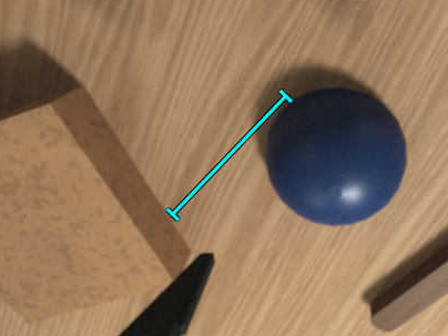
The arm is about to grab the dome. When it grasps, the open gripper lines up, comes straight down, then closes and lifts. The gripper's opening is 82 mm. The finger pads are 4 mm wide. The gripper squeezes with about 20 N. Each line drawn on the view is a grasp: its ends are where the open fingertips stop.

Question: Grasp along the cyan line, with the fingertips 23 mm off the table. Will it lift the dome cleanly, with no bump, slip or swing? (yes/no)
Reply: no
